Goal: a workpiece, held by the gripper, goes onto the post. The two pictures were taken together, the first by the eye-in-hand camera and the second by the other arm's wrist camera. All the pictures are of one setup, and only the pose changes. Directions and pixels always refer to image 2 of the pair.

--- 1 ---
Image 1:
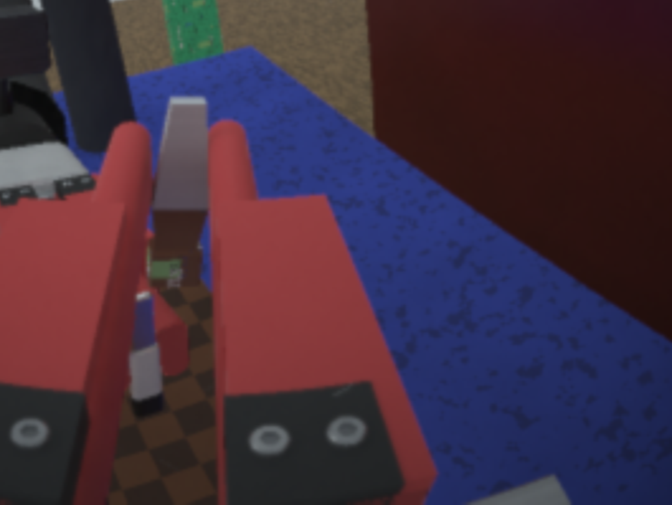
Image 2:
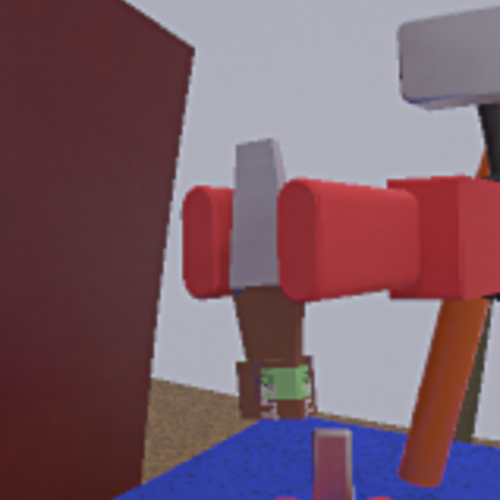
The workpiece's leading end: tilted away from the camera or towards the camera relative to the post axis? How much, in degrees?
towards, 5.1°
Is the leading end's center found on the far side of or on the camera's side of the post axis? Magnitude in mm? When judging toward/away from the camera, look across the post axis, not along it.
far side, 1 mm
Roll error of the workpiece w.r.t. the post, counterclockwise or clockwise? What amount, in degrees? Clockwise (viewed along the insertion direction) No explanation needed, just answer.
clockwise, 19.6°

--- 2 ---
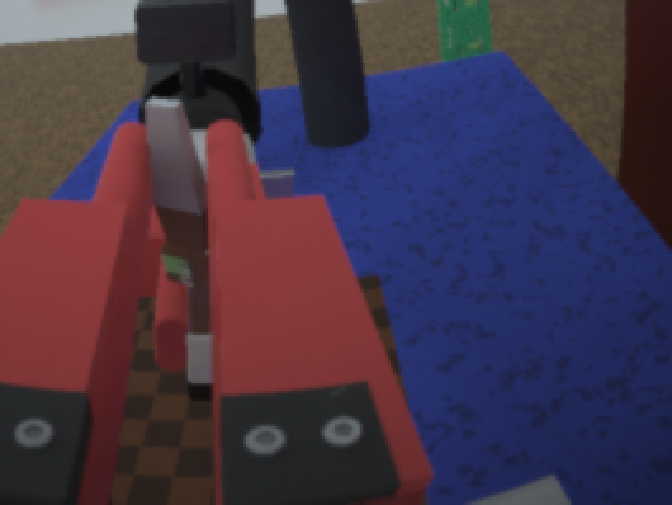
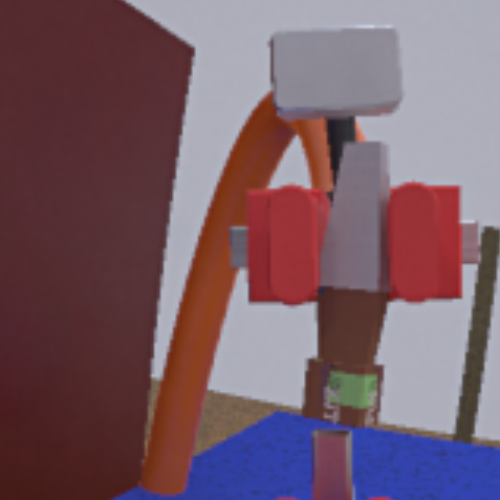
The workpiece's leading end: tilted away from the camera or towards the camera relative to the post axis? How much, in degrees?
towards, 3.1°
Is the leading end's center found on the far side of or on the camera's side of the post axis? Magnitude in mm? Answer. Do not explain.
0 mm
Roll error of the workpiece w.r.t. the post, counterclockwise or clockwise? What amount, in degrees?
clockwise, 29.4°

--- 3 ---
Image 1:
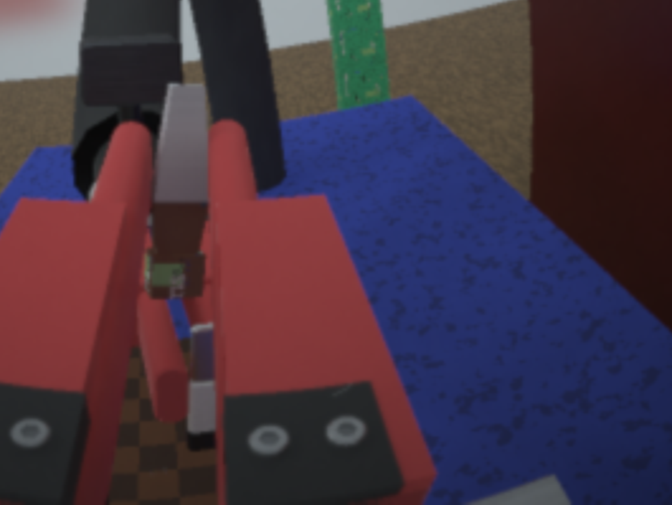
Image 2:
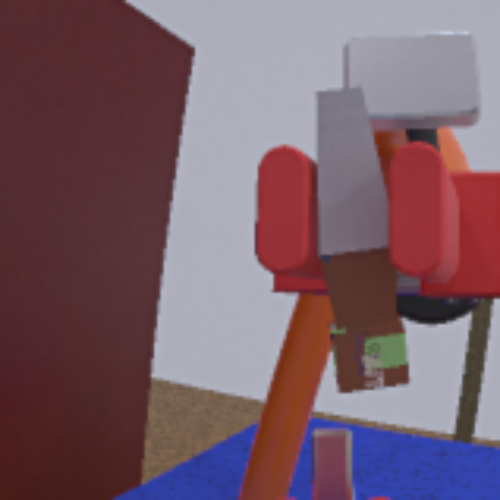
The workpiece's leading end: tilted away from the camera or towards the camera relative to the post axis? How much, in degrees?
away, 9.7°
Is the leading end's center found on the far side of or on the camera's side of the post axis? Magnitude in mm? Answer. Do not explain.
camera's side, 3 mm
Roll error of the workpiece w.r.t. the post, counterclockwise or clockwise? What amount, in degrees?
counterclockwise, 4.9°

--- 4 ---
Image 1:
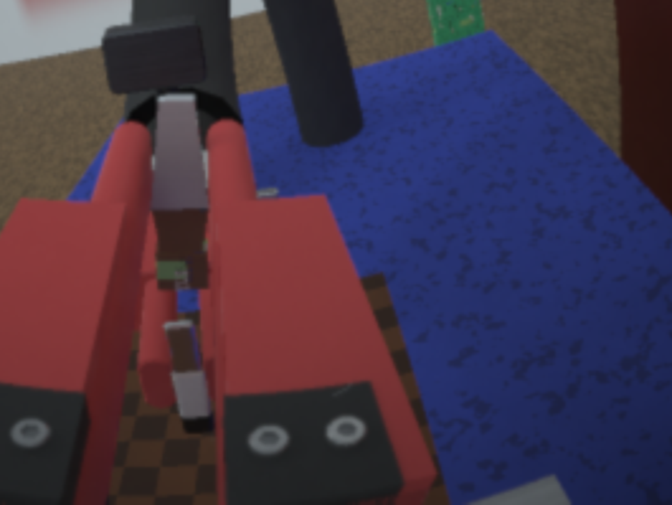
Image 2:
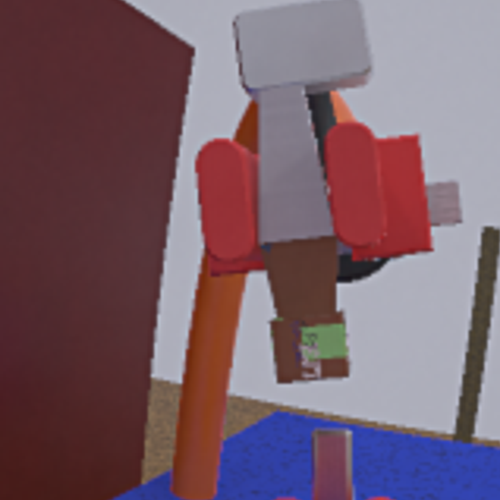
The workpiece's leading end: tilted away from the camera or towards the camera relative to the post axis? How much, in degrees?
towards, 0.4°
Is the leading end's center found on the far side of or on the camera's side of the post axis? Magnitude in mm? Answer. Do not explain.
camera's side, 5 mm
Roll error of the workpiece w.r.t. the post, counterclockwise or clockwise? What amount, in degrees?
clockwise, 2.1°
